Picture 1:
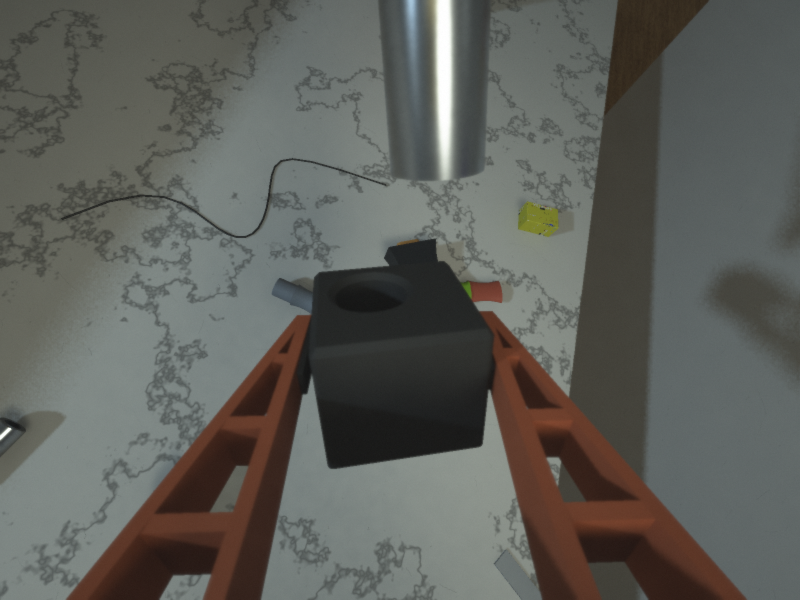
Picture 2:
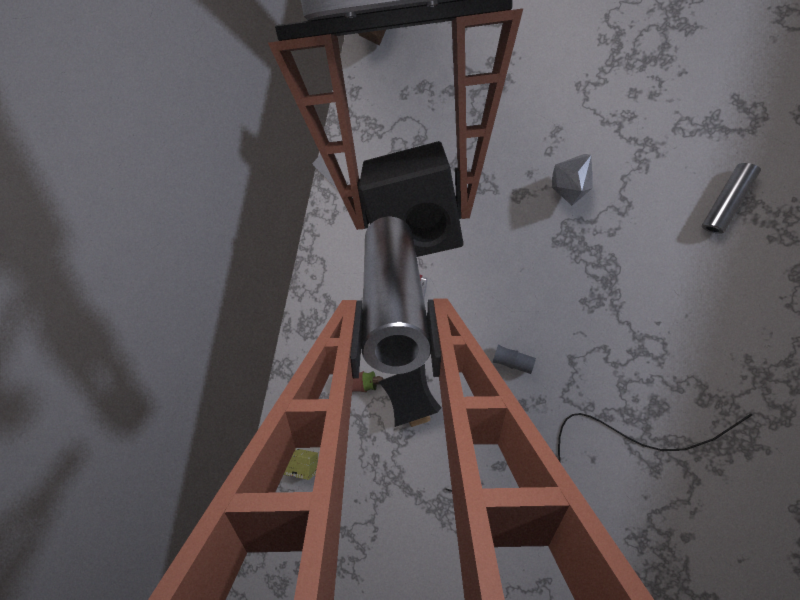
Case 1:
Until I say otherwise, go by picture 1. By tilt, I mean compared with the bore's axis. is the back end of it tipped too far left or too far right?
left

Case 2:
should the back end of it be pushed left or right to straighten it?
right

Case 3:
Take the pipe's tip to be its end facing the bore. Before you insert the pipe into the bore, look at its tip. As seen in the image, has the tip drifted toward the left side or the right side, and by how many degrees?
The right side, 2 degrees

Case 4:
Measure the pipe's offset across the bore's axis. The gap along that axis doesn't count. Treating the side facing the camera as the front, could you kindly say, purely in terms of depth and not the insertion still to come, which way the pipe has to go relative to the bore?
Toward the back

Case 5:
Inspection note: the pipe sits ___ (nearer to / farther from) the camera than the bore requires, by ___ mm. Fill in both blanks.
Nearer to, 14.7 mm

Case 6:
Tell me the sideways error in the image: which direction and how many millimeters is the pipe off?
Right, 18.4 mm

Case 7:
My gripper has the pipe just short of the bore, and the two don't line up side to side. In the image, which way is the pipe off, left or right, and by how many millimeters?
Right, 18.4 mm
